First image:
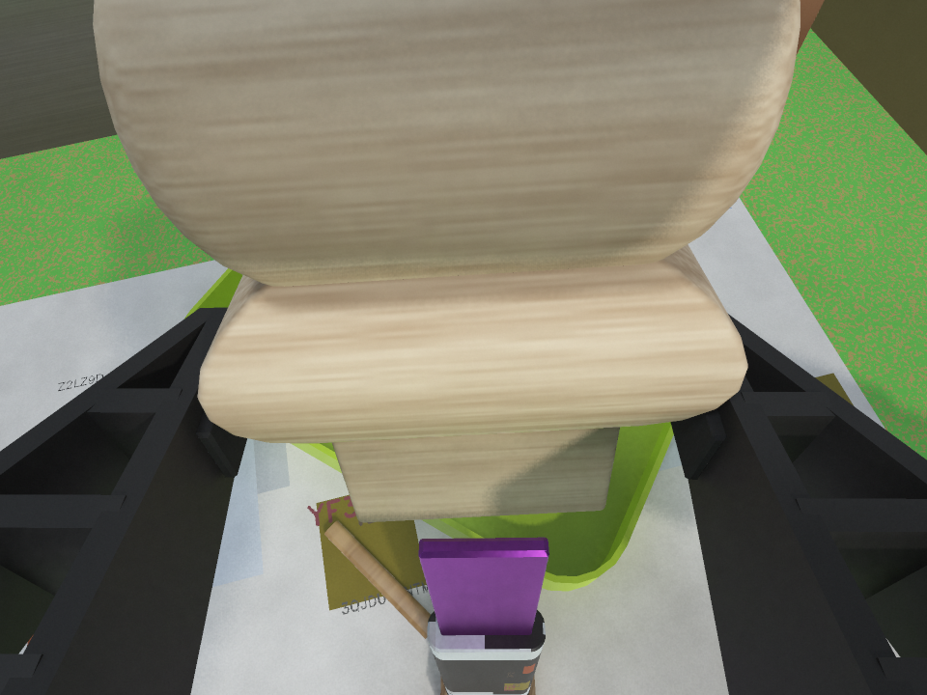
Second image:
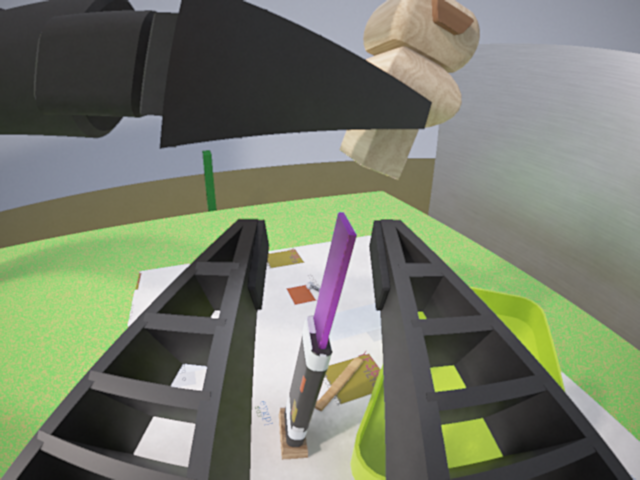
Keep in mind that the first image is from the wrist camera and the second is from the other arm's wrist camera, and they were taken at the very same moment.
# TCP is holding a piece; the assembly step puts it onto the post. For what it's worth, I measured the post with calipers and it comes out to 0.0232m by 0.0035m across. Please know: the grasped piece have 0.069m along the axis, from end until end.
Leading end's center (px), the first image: (478, 473)
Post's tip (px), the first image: (483, 545)
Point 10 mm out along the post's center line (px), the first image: (482, 524)
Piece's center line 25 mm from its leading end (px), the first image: (469, 347)
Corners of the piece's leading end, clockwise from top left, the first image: (367, 440), (587, 428), (606, 511), (356, 524)
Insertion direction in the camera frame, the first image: [0.04, 0.62, 0.78]
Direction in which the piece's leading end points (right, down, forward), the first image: [0.06, 0.74, 0.67]
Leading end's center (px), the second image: (365, 163)
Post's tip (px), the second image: (347, 221)
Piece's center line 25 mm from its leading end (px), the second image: (389, 103)
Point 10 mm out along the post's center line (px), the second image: (352, 198)
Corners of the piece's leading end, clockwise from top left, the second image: (338, 149), (368, 161), (399, 180), (361, 166)
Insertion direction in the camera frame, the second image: [-0.19, 0.90, 0.40]
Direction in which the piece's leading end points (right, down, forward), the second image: [-0.34, 0.87, 0.34]
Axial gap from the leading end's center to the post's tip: 25 mm
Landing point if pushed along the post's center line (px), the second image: (351, 221)
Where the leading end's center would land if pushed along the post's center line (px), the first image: (481, 535)

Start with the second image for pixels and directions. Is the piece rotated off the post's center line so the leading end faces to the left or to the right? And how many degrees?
8.4° left

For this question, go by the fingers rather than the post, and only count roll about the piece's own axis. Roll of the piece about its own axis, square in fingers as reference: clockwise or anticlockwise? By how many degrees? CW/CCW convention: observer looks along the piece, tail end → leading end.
1.3° anticlockwise

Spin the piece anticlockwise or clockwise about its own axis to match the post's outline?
Clockwise

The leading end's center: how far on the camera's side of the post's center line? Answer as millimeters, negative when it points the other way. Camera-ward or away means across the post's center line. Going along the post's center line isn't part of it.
-1

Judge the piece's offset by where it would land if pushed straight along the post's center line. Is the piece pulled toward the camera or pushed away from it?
pushed

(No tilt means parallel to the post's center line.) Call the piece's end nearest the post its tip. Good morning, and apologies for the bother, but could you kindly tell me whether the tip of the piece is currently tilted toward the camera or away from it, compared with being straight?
Toward

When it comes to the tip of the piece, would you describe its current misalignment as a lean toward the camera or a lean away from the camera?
Toward
